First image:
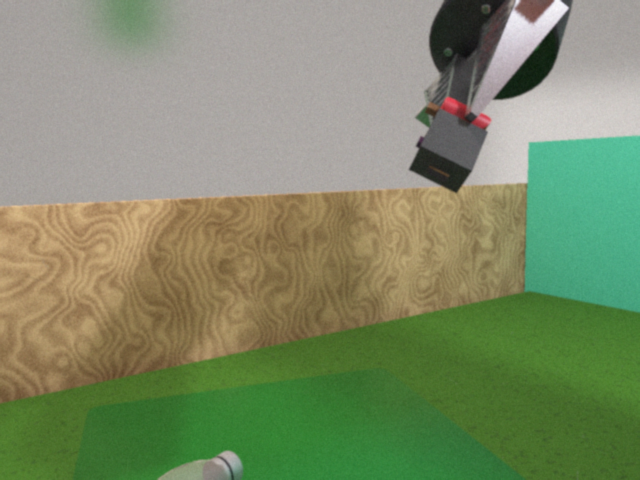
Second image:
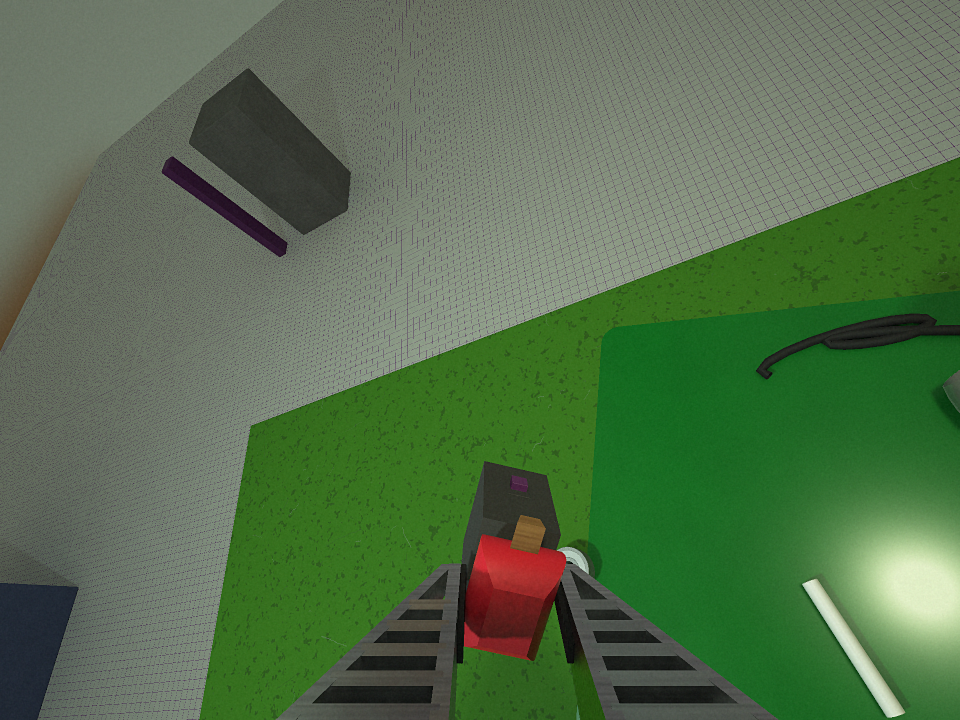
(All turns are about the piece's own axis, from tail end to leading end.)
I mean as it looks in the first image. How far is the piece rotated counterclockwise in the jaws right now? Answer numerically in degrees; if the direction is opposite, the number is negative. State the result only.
13
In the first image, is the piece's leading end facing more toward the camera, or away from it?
toward
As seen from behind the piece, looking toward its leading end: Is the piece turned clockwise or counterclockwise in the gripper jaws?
clockwise
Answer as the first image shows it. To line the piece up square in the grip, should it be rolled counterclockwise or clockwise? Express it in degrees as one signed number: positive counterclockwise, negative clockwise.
-13
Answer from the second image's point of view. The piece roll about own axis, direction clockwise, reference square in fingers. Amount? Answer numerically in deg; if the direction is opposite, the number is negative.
13
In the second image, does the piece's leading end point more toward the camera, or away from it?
away
